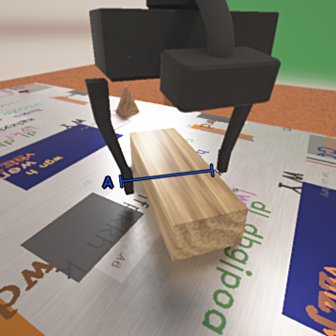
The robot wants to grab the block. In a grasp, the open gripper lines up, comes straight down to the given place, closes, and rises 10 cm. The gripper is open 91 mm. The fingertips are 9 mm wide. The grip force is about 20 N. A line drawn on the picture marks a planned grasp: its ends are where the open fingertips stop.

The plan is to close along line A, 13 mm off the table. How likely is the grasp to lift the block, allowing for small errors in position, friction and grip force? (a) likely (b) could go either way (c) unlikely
a
